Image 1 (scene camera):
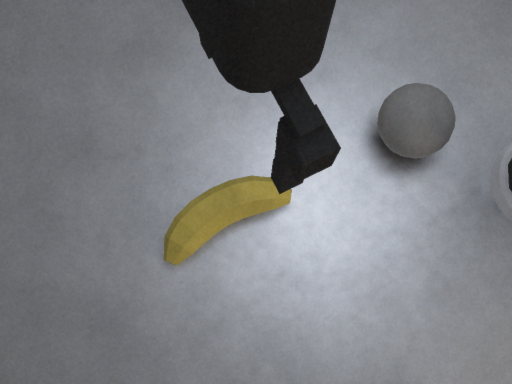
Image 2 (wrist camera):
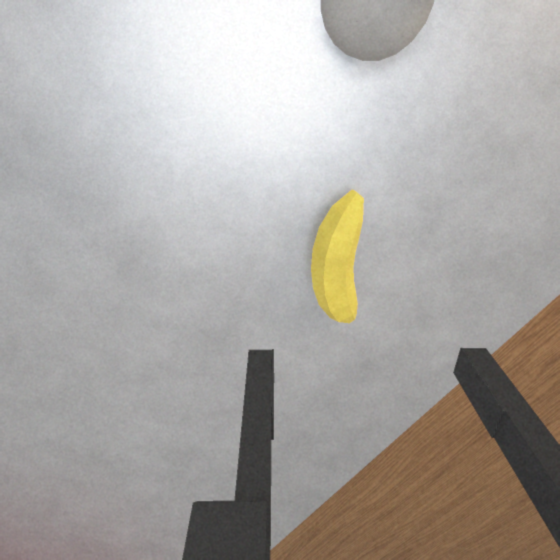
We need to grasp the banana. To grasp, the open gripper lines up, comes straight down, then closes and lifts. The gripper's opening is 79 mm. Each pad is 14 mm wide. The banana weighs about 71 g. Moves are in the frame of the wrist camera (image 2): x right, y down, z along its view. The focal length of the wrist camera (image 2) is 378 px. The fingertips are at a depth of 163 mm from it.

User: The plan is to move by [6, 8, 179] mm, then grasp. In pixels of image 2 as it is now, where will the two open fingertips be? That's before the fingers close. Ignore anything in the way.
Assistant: [283, 327] and [370, 327]

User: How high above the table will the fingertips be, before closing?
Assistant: 16 mm

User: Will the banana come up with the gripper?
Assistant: No.
